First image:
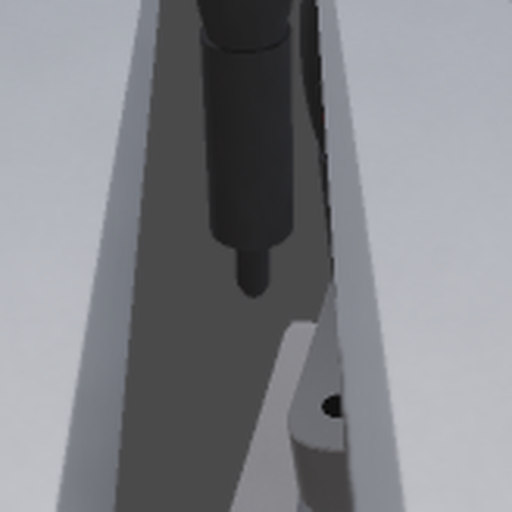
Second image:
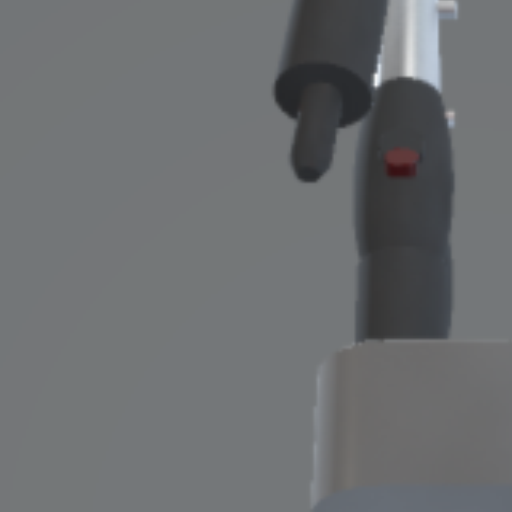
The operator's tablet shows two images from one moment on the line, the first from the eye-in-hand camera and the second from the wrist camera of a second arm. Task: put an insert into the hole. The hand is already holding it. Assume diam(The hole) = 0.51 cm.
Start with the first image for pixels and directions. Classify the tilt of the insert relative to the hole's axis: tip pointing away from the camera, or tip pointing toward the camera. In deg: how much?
Toward, 1 degree

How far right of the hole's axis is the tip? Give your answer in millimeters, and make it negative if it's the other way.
-10.0

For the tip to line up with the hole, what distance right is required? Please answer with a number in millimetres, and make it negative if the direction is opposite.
10.0

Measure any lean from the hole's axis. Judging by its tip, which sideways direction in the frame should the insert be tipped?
Right

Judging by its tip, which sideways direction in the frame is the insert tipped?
Left
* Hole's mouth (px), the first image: (338, 405)
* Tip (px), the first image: (253, 291)
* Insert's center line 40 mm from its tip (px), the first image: (246, 51)
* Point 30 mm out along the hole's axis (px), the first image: (320, 260)
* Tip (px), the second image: (307, 174)
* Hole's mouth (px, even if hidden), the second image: (390, 383)
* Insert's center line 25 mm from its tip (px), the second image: (337, 20)
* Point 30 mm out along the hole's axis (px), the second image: (395, 155)
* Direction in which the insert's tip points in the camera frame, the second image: [-0.09, 0.91, -0.41]
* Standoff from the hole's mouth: 25.4 mm
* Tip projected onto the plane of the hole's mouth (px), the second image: (296, 371)
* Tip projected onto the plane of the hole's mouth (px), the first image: (273, 412)
